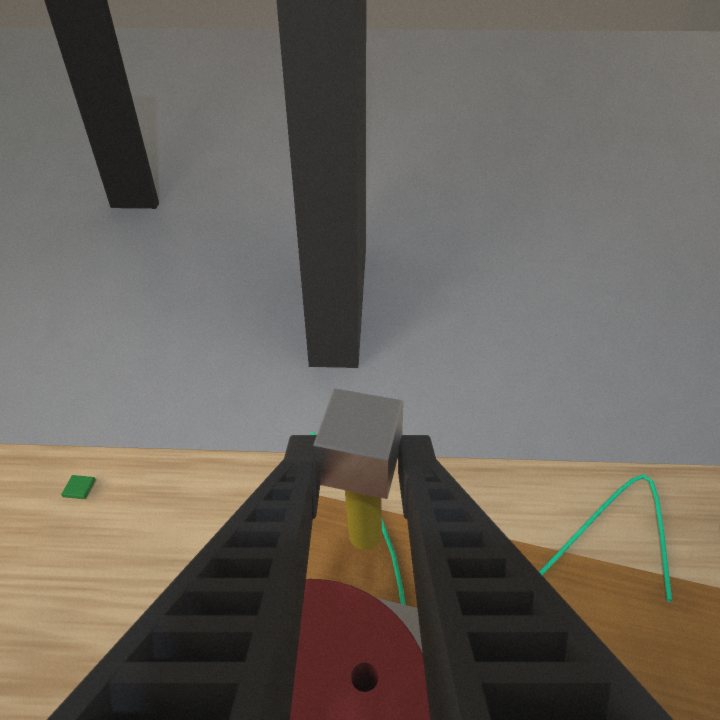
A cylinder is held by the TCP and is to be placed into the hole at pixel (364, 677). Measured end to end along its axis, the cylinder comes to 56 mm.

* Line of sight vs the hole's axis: 19°
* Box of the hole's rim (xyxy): [350, 662, 378, 691]

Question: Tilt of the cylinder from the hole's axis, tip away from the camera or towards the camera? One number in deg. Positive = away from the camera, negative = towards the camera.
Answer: 5

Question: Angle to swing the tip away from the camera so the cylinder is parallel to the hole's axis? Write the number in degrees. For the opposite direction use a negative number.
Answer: -5
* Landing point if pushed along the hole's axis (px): (365, 639)
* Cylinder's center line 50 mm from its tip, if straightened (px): (365, 421)

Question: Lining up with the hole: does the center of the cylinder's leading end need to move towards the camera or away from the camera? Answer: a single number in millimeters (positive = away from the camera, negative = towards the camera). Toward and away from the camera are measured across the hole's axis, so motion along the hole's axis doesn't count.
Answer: -13.2

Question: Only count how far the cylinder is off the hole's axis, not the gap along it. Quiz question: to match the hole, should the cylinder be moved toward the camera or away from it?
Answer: Toward it
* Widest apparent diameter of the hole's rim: 29 px
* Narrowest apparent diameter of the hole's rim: 27 px
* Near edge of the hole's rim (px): (364, 691)
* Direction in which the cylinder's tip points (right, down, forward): [0.03, 0.67, 0.74]
